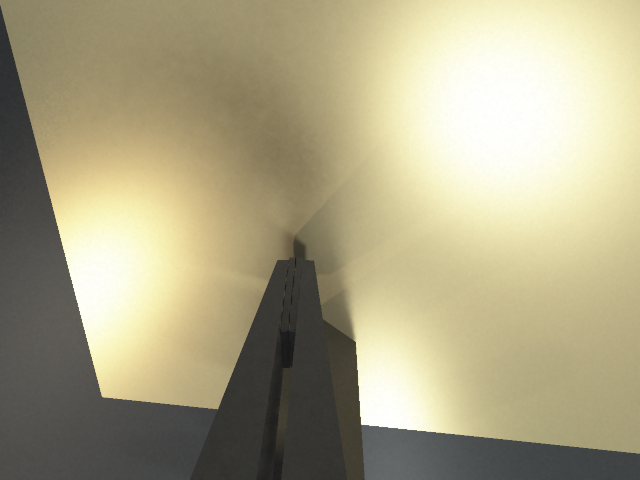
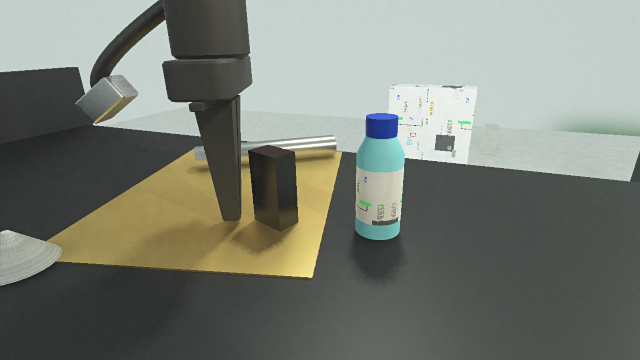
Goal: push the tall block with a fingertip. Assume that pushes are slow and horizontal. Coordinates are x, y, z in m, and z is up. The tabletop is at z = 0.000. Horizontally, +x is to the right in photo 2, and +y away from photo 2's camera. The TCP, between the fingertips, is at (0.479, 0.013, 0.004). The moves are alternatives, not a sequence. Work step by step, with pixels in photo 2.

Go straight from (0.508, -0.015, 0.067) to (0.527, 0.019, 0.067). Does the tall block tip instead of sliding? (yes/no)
Center of mass: (273, 187)
Path: (249, 169) to (275, 157)
The push is 0.067 m up, and the edge of the base is 0.013 m past the center of mass.
Tipping takes table friction over about 0.2, and most tables have more.
Answer: yes

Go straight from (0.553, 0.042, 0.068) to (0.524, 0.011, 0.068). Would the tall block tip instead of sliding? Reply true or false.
Center of mass: (273, 187)
Path: (303, 149) to (272, 159)
The push is 0.068 m up, and the edge of the base is 0.013 m past the center of mass.
Tipping takes table friction over about 0.2, and most tables have more.
Answer: true
